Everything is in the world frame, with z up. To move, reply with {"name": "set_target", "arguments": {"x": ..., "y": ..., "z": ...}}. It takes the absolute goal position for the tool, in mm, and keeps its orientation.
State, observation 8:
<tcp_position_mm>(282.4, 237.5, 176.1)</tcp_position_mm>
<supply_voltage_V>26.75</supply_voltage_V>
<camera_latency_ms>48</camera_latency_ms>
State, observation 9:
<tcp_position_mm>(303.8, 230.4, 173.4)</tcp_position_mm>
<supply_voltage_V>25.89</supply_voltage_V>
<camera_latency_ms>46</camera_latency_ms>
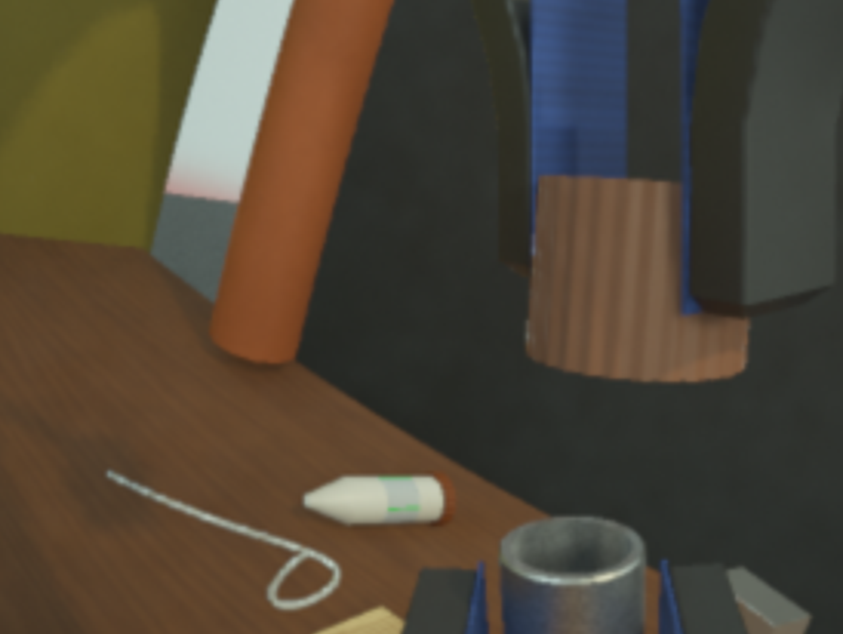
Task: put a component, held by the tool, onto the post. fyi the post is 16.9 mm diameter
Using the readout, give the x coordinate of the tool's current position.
303.8

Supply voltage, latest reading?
25.89 V
